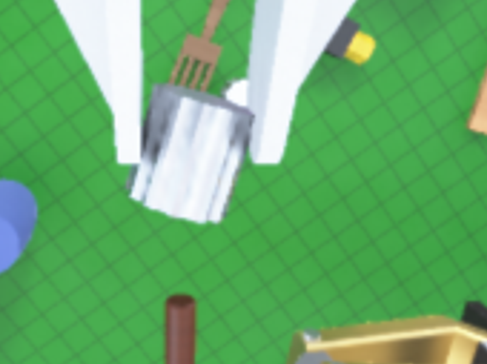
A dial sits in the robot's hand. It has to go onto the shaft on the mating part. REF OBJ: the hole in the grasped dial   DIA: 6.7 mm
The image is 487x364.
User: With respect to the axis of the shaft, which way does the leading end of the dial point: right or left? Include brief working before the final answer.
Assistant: Leading end at (175, 201)
20 mm back along its center line: (205, 102)
If it were straight, that would be at (176, 99)
The difference has a component of 29.3 px right
At about 5.42 px/mm, that's 29.3 / 5.42 = 5.4 mm
Its rear end leans asin(5.4 / 20) = 16° that way, so its leading end points left
Answer: left
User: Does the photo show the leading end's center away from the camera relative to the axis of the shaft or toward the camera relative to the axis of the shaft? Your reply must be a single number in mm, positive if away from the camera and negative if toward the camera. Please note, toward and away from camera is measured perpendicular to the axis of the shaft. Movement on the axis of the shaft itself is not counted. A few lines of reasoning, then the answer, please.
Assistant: Leading end at (175, 201), shaft at (180, 299)
Gap along the axis ≈ 21.3 mm
Pushed straight on, it lands at (174, 300)
Its miss has a component of 1.5 px toward the camera
Scale that way ≈ 2.41 px/mm
Offset = 1.5 / 2.41 = 0.6 mm
Answer: -0.6
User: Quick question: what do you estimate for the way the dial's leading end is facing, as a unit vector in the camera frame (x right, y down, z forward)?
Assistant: [-0.27, 0.94, 0.22]
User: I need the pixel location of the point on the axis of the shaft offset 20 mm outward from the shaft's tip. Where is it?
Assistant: (182, 207)
